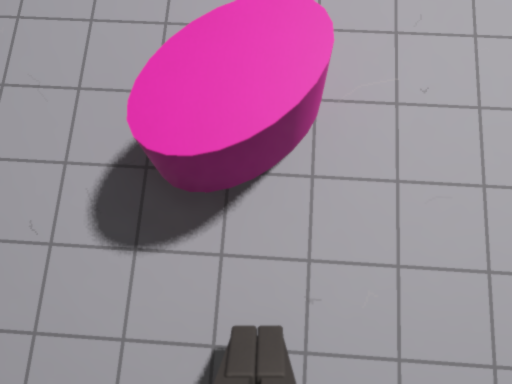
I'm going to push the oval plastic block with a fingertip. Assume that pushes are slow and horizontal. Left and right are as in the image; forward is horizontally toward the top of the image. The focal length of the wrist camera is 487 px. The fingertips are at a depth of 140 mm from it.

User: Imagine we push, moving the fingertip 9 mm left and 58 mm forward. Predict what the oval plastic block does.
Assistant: It slides, and turns clockwise by about 10° (seen from above).
